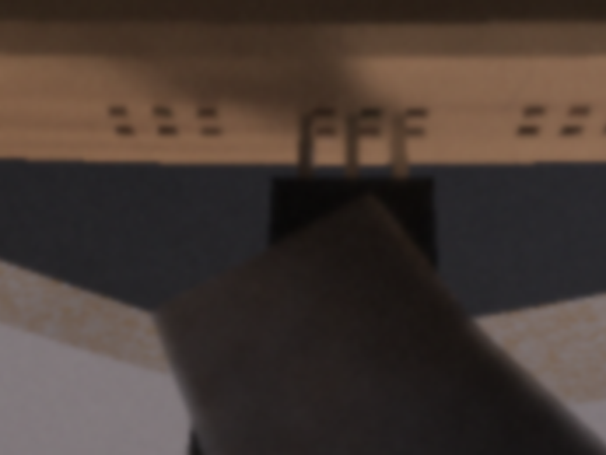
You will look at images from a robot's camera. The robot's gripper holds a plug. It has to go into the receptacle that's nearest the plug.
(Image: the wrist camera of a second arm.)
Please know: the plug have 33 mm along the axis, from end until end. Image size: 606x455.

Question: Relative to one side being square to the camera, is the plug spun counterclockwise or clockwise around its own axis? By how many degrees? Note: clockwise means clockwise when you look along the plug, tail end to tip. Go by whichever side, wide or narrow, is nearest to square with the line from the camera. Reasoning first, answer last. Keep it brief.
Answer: Across its tip, its midline runs from (300, 131) to (404, 132)
Square to the camera, that would run from (300, 131) to (404, 132)
So it's rolled about 0°
Answer: 0 degrees
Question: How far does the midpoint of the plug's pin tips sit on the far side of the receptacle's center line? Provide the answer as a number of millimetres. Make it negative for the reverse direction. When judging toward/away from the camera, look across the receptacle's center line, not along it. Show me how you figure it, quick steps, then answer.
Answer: Tip at (352, 132), receptacle at (369, 123)
Gap along the axis ≈ 0.7 mm
Pushed straight in, it lands at (352, 123)
Its miss has a component of 0.2 px toward the camera
Scale that way ≈ 5.36 px/mm
Offset = 0.2 / 5.36 = 0.0 mm
Answer: 0.0
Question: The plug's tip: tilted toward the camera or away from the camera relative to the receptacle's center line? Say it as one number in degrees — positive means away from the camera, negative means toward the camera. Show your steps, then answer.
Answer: If it were straight, the plug would be seen about 66° from end-on
It's seen about 51° from end-on
Its tail end leans 66 - 51 = 15° toward the camera, so its tip points away from the camera
Answer: 15
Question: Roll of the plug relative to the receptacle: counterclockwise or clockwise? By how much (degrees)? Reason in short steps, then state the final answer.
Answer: Across its tip, its midline runs from (300, 131) to (404, 132)
Matched to the receptacle, that would run from (300, 131) to (404, 132)
So it's rolled about 0°
Answer: 0 degrees
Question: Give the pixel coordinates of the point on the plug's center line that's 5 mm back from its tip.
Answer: (352, 183)
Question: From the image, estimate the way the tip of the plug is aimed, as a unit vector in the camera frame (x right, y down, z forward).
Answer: [0.01, -0.65, 0.76]
